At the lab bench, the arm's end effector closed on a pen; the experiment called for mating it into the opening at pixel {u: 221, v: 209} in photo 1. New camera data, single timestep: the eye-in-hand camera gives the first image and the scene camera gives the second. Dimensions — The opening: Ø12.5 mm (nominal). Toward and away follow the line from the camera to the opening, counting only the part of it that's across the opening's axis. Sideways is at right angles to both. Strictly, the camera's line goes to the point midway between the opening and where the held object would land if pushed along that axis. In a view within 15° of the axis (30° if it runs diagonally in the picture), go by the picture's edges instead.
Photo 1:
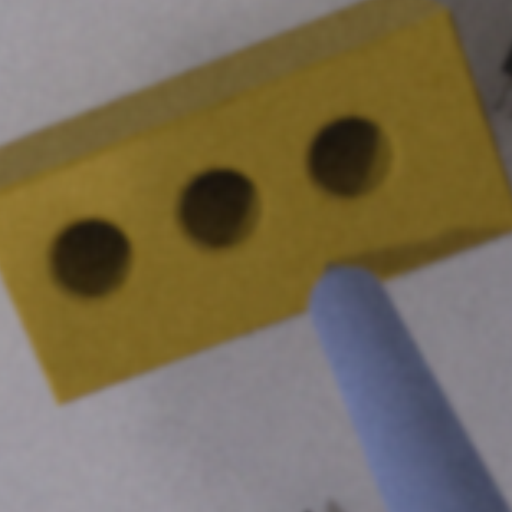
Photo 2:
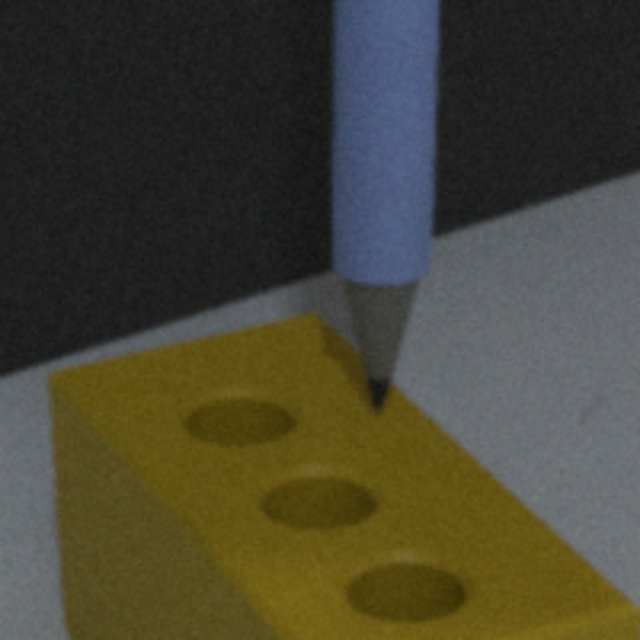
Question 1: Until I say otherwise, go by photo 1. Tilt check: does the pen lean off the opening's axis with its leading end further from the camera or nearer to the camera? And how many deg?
nearer, 1°
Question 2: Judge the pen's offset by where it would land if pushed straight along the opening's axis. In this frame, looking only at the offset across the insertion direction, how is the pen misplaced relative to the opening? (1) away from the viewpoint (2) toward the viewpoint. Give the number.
1
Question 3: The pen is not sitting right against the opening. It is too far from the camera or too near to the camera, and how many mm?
Too far from the camera, by 13 mm.
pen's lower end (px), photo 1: (329, 264)
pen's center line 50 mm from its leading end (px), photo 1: (393, 399)
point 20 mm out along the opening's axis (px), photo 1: (231, 247)
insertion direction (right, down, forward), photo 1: [0.00, -0.24, 0.97]
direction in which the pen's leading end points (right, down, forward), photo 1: [-0.01, -0.25, 0.97]
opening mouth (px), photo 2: (318, 496)
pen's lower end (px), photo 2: (378, 407)
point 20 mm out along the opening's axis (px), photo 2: (316, 332)
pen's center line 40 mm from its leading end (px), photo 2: (385, 73)
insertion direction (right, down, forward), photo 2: [0.00, 0.84, 0.55]
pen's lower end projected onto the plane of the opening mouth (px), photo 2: (378, 423)
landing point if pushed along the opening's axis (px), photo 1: (327, 260)
